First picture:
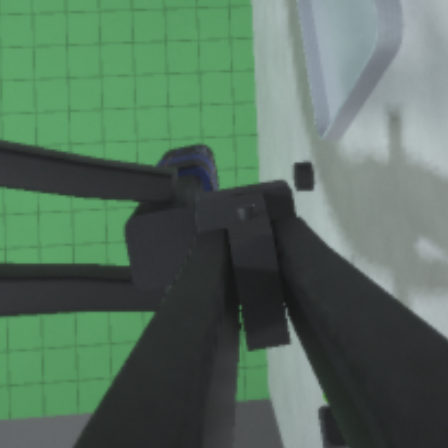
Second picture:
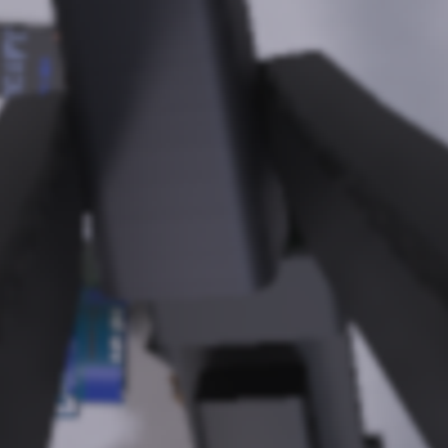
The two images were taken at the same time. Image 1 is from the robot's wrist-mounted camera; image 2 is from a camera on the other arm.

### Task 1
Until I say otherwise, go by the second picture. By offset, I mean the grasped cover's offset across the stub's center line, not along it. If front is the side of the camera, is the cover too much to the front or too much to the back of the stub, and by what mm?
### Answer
Too much to the back, 24 mm.

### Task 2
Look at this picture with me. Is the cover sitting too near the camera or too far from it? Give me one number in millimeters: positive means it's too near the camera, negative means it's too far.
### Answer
-24 mm

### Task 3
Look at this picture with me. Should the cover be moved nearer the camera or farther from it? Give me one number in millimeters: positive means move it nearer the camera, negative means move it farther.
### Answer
+24 mm

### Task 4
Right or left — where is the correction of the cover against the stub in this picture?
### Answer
Left
